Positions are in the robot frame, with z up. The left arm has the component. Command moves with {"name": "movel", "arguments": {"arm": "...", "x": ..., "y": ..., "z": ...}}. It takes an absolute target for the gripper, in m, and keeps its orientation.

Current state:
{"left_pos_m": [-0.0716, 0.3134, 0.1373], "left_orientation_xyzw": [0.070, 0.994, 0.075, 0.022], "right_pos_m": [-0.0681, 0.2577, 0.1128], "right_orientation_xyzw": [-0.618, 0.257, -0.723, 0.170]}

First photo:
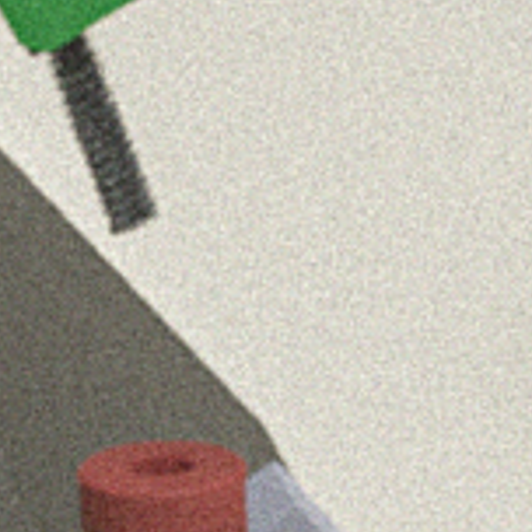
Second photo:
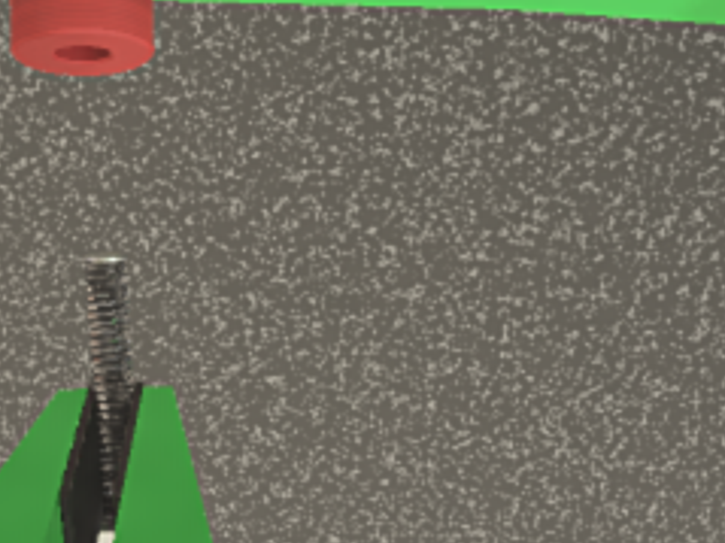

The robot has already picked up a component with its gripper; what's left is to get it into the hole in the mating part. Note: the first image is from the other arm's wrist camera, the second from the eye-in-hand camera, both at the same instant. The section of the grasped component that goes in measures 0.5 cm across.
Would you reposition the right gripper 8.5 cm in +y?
{"name": "movel", "arguments": {"arm": "right", "x": -0.0681, "y": 0.3427, "z": 0.1128}}
